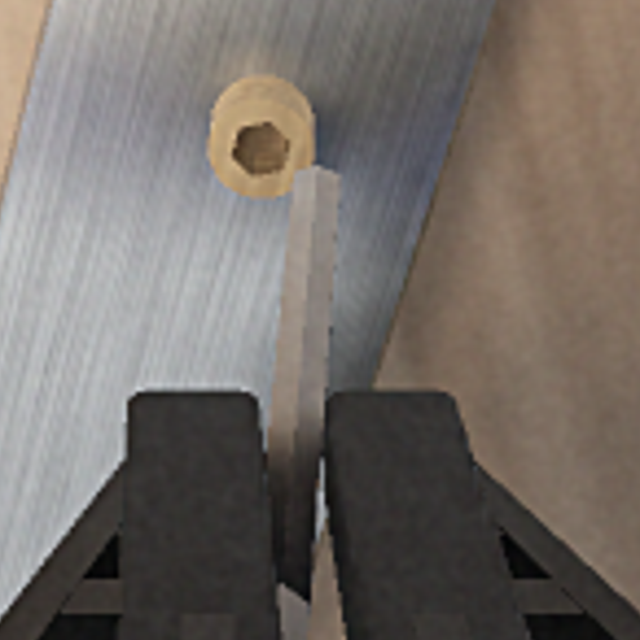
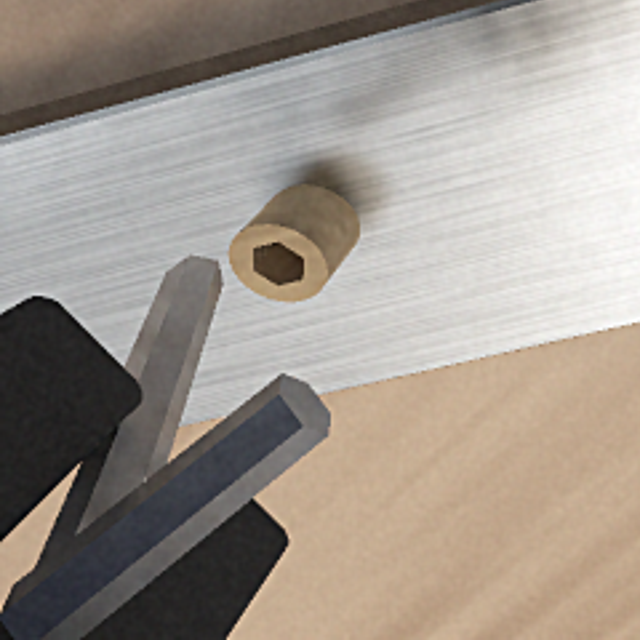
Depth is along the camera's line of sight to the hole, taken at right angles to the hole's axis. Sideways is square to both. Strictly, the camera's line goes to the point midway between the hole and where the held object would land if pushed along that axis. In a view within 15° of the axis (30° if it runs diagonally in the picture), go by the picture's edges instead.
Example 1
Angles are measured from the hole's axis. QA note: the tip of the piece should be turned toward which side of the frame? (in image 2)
Right

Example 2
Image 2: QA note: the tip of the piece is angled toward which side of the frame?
Left

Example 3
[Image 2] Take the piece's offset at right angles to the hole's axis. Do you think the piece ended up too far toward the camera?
Yes

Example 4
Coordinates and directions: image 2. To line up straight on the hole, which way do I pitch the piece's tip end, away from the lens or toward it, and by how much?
Toward the lens, 27°

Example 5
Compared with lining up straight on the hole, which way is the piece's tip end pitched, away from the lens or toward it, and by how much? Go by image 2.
Away from the lens, 27°

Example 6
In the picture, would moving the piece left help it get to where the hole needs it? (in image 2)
No

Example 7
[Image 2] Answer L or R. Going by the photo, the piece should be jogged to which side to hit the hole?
R

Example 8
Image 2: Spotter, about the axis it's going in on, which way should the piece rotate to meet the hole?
Clockwise

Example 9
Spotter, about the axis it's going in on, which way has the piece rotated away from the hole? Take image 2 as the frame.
Counterclockwise

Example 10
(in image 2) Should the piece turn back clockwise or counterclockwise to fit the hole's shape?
clockwise
